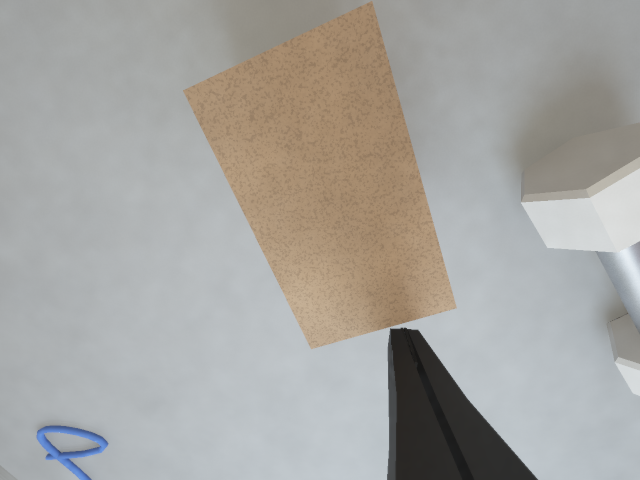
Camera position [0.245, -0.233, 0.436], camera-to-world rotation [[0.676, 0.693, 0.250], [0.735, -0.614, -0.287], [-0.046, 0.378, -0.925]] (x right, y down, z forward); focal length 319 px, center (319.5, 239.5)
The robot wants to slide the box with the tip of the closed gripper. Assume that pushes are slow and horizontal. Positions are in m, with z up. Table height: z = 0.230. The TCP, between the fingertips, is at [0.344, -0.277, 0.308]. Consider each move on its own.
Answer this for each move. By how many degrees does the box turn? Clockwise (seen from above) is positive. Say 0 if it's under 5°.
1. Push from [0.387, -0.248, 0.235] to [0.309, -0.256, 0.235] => 0
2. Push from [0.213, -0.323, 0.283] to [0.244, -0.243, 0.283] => 34
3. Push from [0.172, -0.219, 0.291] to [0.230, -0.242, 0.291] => 0
